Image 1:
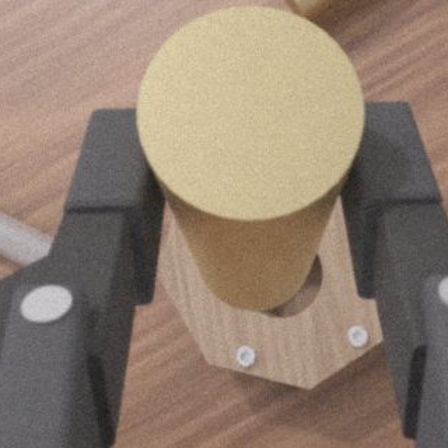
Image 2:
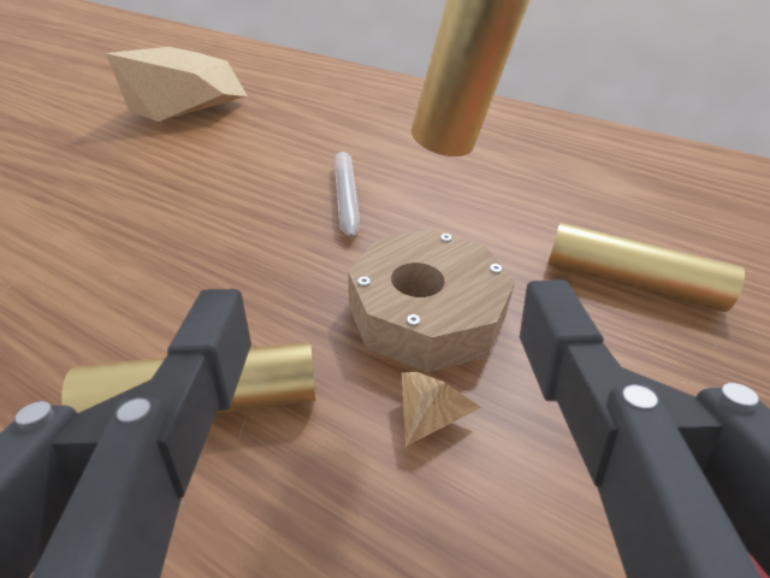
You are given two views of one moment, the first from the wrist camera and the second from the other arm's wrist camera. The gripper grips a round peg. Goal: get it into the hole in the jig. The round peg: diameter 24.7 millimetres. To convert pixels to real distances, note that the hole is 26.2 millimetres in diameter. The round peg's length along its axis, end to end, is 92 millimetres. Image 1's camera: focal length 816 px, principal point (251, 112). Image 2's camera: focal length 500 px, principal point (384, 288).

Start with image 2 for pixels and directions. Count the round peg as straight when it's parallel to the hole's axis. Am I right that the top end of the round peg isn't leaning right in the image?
No
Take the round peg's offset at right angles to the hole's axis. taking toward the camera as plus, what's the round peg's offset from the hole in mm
+4.9 mm
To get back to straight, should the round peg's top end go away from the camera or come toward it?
Away
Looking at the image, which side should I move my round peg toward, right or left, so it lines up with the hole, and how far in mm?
Left, 4.1 mm
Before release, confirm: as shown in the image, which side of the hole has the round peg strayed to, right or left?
Right
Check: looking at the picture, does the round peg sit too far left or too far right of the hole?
Too far right
